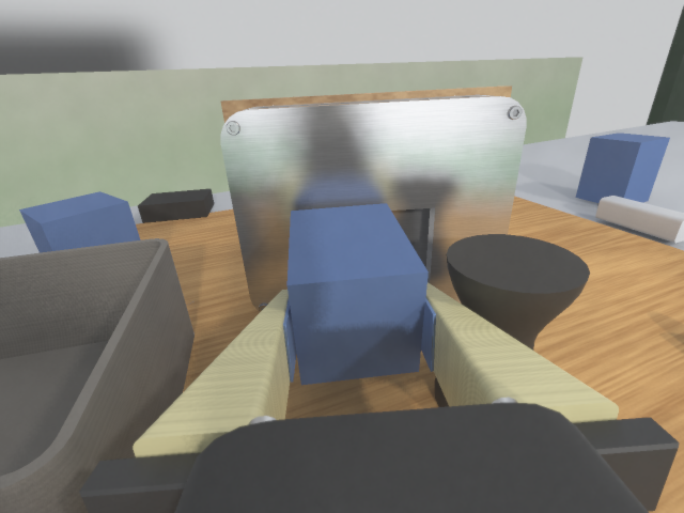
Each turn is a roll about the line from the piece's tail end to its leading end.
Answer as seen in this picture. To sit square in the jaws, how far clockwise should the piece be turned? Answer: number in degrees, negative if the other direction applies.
0
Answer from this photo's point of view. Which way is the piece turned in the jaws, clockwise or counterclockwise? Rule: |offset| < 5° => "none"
none
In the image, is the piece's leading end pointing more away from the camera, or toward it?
away
